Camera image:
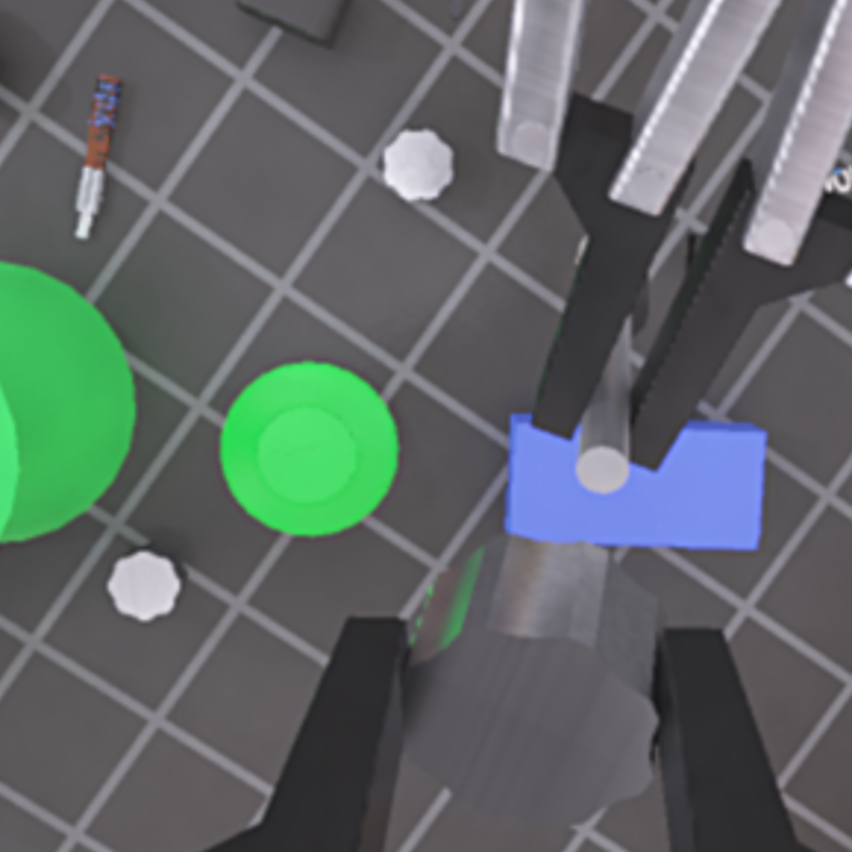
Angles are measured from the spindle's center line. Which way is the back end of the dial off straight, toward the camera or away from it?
Away from the camera, by 5°.
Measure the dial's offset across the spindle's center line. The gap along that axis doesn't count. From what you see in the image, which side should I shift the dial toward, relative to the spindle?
The right
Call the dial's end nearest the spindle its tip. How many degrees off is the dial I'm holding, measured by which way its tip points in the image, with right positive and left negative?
4°
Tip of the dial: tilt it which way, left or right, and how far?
4° to the left
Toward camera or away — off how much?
4.6 mm away from the camera.
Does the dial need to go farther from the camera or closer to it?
Closer to the camera, by 4.6 mm.
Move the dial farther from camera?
No
